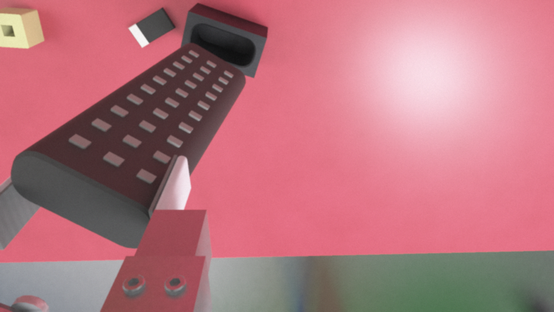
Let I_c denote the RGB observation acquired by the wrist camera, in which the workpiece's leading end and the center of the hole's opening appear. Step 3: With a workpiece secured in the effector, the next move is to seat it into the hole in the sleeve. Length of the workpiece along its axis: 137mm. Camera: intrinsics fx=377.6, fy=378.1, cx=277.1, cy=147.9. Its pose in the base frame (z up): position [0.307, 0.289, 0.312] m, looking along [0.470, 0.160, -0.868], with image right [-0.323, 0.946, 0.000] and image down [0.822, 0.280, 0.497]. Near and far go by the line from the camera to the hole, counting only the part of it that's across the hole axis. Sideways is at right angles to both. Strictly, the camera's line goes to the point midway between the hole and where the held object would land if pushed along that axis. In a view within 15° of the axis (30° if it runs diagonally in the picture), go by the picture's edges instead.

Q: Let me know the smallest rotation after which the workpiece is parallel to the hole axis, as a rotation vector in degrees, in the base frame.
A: [-7, 0, 0]
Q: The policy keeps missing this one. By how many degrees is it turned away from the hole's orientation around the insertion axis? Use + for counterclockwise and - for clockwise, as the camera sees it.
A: -11°
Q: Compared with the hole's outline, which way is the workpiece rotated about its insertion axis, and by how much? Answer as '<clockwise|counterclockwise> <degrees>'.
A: clockwise 11
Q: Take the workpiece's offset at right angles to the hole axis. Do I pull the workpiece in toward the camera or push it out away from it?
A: Pull it in toward the camera, 4.2 mm.
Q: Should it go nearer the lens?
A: Yes
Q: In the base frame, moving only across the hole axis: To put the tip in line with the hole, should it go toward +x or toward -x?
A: -x
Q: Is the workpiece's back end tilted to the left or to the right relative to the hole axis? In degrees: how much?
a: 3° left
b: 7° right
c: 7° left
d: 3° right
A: c
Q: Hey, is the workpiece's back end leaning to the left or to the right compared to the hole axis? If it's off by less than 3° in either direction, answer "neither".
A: left
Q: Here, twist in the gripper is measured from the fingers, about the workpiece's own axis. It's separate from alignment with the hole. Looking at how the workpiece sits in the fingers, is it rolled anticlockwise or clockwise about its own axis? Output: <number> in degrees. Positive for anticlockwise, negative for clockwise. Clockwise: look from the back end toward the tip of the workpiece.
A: -30
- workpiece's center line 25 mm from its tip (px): (200,82)
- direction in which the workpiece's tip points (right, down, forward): [0.12, -0.46, 0.88]
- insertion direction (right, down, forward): [0.00, -0.50, 0.87]
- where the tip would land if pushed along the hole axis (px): (220,52)
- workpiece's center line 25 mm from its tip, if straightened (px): (205,84)
